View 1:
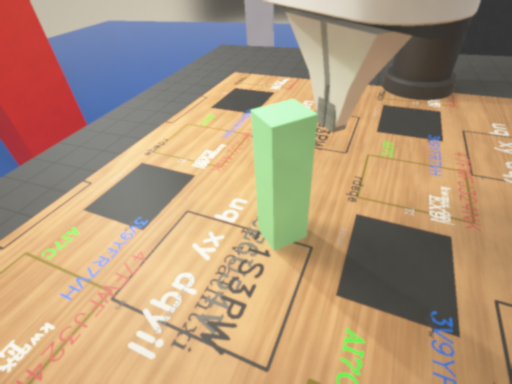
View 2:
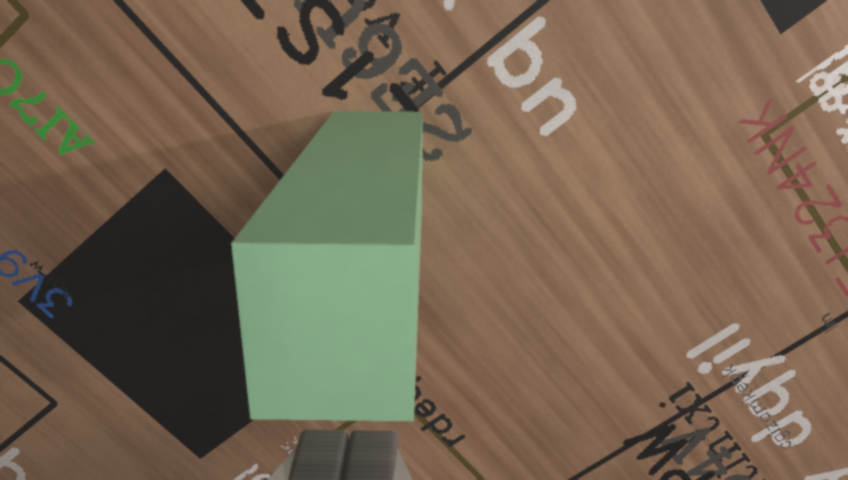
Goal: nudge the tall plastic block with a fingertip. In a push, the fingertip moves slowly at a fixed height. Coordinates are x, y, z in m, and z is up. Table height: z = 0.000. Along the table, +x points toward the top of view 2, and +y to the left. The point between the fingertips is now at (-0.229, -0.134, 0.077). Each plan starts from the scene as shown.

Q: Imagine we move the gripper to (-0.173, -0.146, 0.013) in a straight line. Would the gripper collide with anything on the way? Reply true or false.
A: true

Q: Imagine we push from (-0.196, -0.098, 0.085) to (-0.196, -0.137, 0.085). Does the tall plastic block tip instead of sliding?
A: Yes.

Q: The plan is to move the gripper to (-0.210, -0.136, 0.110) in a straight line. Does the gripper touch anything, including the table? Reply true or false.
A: false

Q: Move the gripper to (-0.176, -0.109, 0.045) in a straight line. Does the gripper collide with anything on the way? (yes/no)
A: yes

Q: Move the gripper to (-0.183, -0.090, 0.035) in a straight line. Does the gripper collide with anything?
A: Yes.
